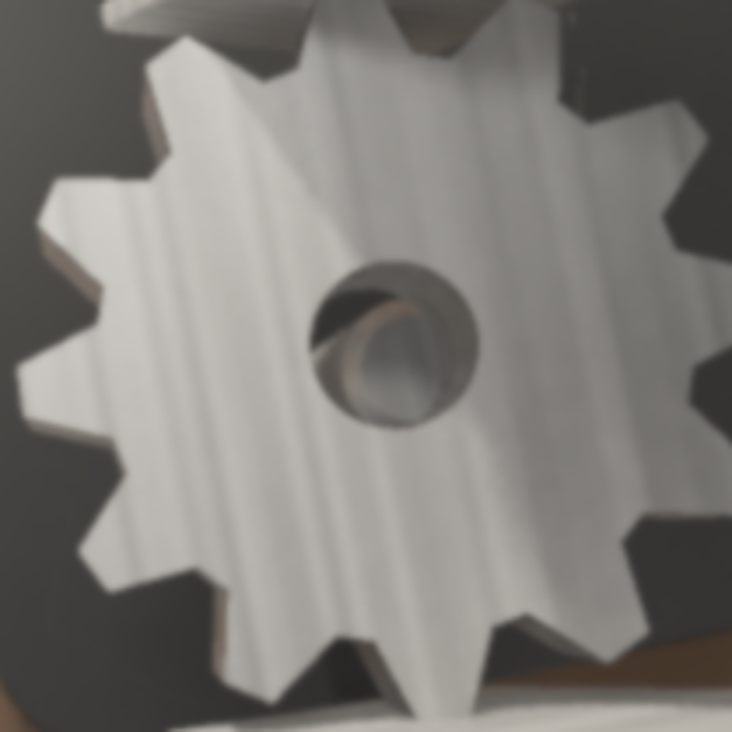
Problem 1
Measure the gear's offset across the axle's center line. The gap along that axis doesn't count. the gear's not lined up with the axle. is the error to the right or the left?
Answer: to the left
